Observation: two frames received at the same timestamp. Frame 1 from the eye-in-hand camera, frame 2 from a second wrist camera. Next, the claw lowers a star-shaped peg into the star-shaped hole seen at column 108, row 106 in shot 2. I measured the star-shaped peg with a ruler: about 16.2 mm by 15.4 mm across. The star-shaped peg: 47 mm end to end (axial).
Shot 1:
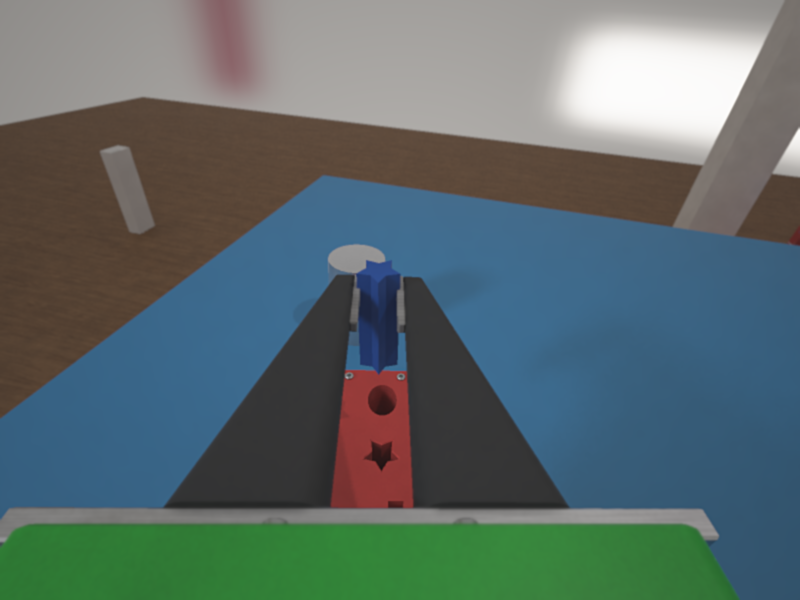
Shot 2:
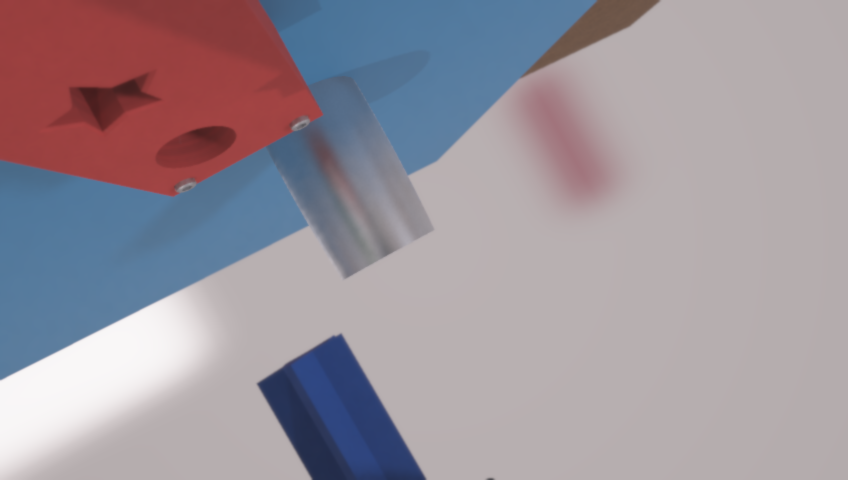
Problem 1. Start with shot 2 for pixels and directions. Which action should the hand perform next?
Shift the star-shaped peg 7.3 mm left and 14.7 mm toward the camera. Then push it straight in.
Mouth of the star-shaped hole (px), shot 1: (381, 453)
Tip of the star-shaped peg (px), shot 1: (379, 360)
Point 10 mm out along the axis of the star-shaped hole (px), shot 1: (382, 440)
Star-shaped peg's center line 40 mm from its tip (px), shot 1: (378, 286)
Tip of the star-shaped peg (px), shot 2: (302, 355)
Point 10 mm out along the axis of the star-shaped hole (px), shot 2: (142, 168)
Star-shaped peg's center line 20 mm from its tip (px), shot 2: (361, 458)
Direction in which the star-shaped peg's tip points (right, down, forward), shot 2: [-0.51, -0.86, 0.03]
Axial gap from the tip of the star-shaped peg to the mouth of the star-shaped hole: 45.1 mm
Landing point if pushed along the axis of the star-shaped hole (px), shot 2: (174, 123)
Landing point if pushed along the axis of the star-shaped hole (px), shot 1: (376, 424)
